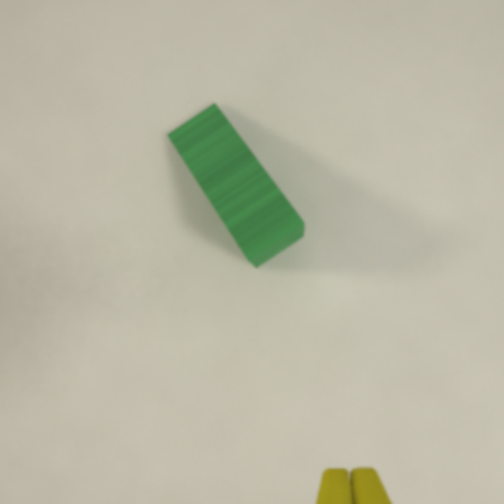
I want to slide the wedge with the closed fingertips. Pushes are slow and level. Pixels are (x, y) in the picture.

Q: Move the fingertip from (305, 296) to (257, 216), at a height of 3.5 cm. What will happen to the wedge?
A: It slides along with almost no turn.
